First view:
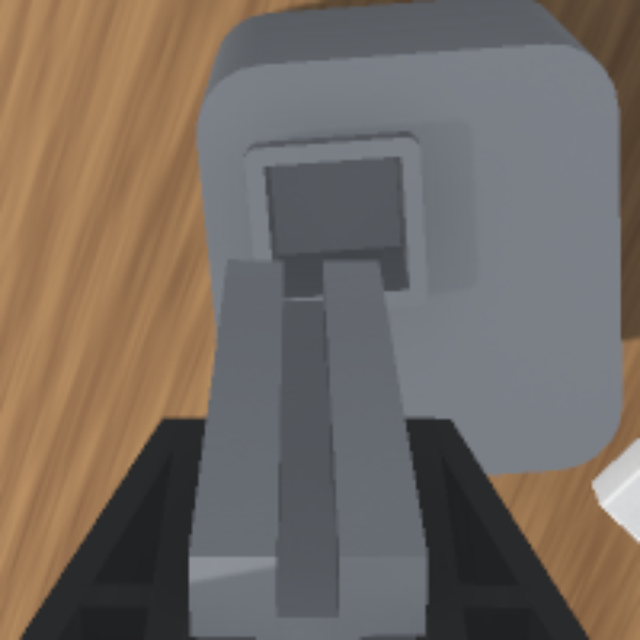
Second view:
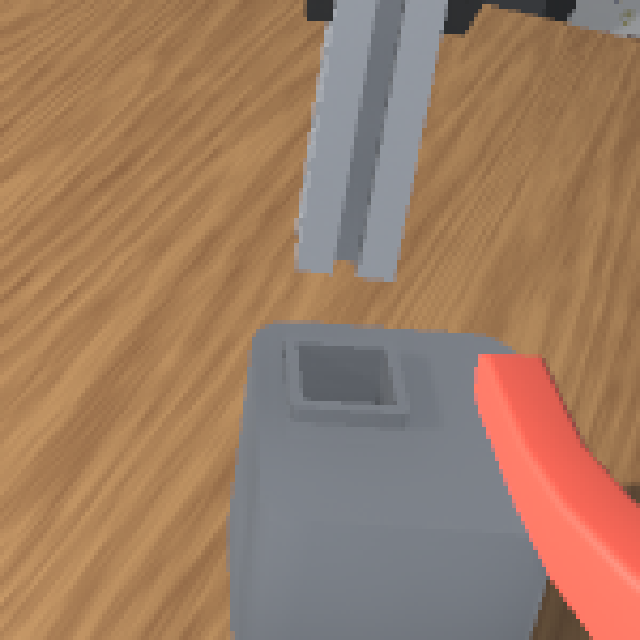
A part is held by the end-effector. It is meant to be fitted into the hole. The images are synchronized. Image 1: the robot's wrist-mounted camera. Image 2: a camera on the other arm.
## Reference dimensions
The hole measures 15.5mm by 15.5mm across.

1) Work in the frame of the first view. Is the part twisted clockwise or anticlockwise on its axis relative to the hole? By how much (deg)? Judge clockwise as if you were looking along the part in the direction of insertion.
Clockwise, 5 degrees

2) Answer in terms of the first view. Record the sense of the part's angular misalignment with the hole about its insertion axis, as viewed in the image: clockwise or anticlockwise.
clockwise

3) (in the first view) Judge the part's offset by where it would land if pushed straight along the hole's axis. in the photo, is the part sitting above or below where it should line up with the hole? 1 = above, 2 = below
2

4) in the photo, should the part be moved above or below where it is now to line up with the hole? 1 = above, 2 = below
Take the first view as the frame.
1

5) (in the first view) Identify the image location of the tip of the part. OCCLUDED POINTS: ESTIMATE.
(302, 332)

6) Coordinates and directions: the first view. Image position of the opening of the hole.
(337, 228)

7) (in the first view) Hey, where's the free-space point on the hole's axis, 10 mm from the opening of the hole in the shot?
(339, 251)

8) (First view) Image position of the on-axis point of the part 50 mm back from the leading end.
(305, 534)

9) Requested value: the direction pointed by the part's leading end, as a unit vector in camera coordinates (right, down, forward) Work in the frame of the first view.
[-0.03, -0.38, 0.93]

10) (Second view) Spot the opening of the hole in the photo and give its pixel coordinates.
(345, 373)

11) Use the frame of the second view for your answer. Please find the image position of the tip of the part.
(344, 249)

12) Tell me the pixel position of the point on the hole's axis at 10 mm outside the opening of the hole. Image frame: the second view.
(353, 325)

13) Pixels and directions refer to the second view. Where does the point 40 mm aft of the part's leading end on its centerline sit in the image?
(383, 17)

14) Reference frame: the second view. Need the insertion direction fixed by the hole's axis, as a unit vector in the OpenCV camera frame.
[-0.06, 0.85, 0.53]

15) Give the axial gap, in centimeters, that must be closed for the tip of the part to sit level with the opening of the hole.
2.72 cm

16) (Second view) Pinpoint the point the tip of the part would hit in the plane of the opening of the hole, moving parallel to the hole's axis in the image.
(321, 385)

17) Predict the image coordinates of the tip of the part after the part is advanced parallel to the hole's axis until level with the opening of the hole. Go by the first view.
(302, 262)
